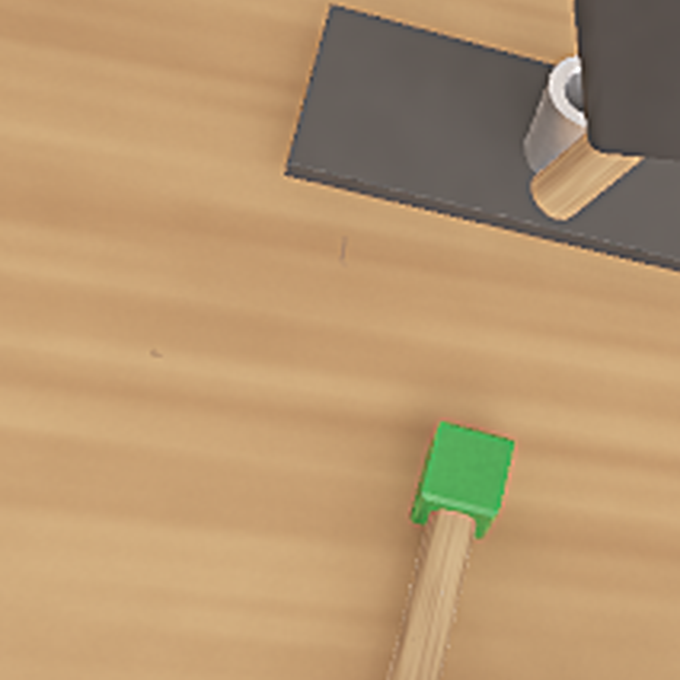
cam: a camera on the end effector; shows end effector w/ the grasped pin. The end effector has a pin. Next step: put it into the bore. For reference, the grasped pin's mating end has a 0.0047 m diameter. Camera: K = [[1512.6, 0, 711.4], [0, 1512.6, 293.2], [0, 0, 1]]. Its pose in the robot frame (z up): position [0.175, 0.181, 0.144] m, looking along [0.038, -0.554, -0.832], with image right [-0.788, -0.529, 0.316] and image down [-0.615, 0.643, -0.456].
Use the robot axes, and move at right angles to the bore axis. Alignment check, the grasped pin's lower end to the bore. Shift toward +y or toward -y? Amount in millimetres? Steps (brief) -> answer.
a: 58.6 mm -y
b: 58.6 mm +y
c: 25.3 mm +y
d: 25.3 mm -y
Move to the right ≈ -0.7 mm, along [-0.96, -0.29, 0.00]
Move further from the camera ≈ 26.6 mm, along [0.29, -0.96, 0.00]
y: -0.7 × -0.29 + 26.6 × -0.96 = -25.3 mm
Answer: d

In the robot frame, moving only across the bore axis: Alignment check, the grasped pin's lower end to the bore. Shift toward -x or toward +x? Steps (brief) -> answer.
Move to the right ≈ -0.7 mm, along [-0.96, -0.29, 0.00]
Move further from the camera ≈ 26.6 mm, along [0.29, -0.96, 0.00]
x: -0.7 × -0.96 + 26.6 × 0.29 = 8.4 mm
Answer: +x

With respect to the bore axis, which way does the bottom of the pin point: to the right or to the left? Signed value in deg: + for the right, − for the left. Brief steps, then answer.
Bottom at (553, 195)
10 mm back along its center line: (622, 138)
If it were straight, that would be at (581, 133)
The difference has a component of 39.8 px to the right
At about 12.15 px/mm, that's 39.8 / 12.15 = 3.3 mm
Its upper end leans asin(3.3 / 10) = 19° that way, so its bottom points to the left
Answer: -19

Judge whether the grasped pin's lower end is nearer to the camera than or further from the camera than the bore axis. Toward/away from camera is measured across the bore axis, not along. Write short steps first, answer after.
Bottom at (553, 195), bore at (592, 91)
Gap along the axis ≈ 18.3 mm
Pushed straight in, it lands at (510, 291)
Its miss has a component of 214.7 px nearer to the camera
Scale that way ≈ 8.07 px/mm
Offset = 214.7 / 8.07 = 26.6 mm
Answer: nearer

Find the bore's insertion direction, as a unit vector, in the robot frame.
[0.00, 0.00, -1.00]

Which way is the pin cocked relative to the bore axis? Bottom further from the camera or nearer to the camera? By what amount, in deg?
nearer, 11°

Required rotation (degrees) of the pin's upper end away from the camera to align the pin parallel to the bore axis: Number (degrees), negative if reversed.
-11

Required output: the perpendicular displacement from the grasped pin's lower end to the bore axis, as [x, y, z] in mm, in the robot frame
[8.3, -25.3, 0.0]
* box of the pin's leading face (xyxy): [531, 172, 575, 219]
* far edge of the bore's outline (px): (600, 72)
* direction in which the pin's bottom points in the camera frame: [-0.64, 0.44, 0.63]
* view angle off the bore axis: 38°
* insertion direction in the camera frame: [-0.32, 0.46, 0.83]
